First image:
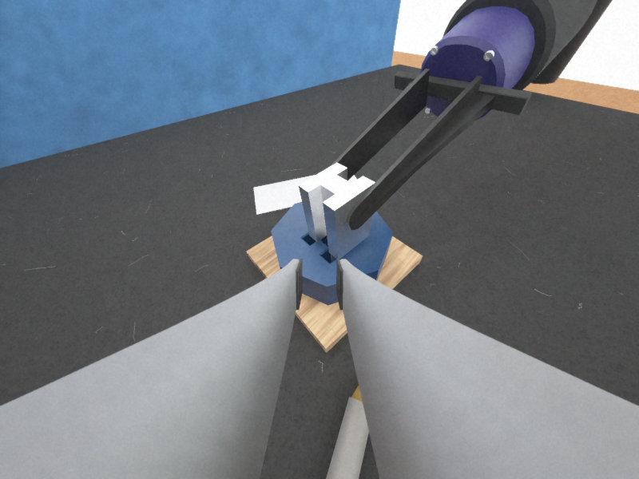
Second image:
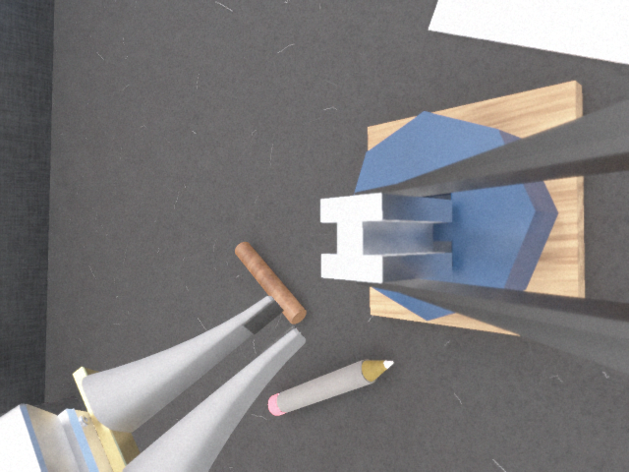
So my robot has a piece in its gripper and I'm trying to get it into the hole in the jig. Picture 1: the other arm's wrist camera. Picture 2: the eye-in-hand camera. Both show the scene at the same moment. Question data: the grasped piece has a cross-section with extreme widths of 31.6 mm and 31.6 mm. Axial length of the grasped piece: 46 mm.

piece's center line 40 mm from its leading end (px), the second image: [360, 238]

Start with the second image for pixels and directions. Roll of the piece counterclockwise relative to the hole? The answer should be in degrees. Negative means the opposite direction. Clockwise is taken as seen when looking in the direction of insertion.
0
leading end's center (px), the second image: [420, 237]
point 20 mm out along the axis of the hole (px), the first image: [330, 219]
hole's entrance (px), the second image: [418, 228]
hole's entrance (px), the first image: [331, 238]

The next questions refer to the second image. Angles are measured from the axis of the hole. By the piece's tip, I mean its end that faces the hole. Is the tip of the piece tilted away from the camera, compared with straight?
No

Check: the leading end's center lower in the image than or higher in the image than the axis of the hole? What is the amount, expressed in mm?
lower, 4 mm

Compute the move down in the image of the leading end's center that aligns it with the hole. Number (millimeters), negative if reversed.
-4
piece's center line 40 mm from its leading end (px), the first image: [336, 192]
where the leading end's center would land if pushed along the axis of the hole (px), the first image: [338, 238]
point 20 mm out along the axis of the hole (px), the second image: [393, 227]

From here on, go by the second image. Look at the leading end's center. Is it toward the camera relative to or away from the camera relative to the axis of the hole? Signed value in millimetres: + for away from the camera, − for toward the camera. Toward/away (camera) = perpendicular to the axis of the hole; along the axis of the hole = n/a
-4
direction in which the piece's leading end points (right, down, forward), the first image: [0.11, 0.63, 0.77]
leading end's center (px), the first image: [338, 235]
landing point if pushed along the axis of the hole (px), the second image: [425, 237]
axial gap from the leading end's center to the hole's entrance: 4 mm

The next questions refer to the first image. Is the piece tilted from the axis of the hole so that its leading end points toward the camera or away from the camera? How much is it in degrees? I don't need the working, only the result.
away, 2°

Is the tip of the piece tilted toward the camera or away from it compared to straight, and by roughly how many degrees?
Away from the camera, 2°

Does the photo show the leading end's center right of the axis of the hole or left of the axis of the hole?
right
